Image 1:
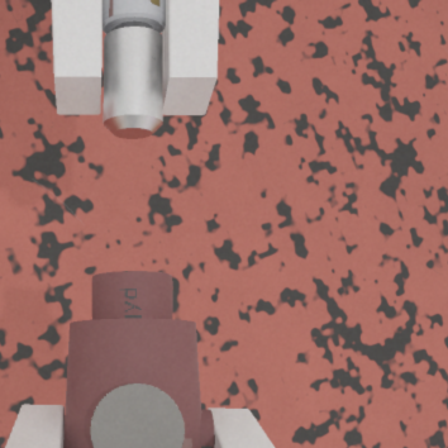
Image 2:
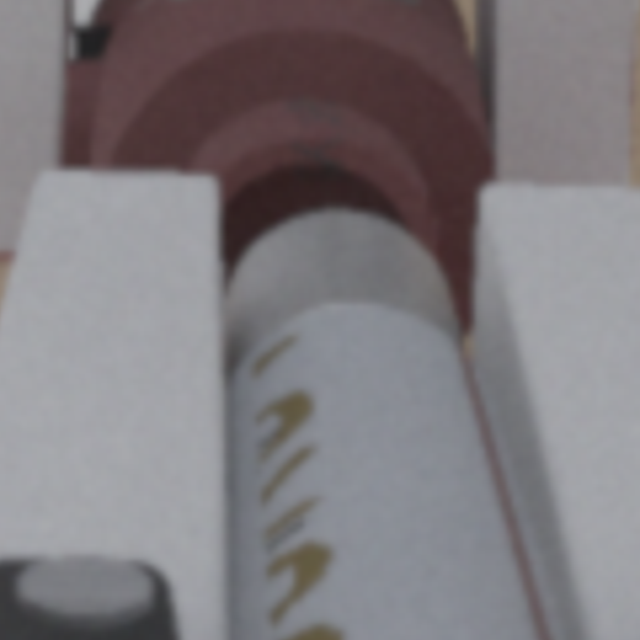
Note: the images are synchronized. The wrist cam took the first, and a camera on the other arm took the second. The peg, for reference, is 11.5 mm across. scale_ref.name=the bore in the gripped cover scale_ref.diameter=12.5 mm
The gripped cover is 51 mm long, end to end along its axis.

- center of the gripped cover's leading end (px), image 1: (132, 276)
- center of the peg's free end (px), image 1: (132, 133)
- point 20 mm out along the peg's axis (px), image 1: (132, 235)
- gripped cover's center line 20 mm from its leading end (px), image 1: (132, 377)
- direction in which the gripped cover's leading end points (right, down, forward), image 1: [0.00, -1.00, 0.10]
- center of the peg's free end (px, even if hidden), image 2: (335, 313)
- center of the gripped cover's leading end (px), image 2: (308, 267)
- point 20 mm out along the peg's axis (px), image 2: (319, 216)
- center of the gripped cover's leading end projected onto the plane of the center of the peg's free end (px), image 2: (328, 406)
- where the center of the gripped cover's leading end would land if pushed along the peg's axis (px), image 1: (132, 140)
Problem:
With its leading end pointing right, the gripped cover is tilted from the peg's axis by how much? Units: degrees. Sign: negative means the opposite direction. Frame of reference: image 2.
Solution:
1
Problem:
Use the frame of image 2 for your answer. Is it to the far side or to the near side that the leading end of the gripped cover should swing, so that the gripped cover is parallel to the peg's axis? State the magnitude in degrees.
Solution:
0°
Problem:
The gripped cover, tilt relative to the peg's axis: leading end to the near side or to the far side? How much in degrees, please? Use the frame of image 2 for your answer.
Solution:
0°
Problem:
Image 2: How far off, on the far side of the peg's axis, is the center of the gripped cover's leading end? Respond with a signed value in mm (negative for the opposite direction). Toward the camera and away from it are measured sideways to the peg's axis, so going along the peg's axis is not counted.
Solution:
4.7
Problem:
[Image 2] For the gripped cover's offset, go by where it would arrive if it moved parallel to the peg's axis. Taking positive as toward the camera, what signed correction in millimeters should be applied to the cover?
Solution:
+4.7 mm
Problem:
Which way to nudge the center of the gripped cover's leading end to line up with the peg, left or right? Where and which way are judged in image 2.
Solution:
right
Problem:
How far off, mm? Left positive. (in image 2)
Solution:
1.1 mm
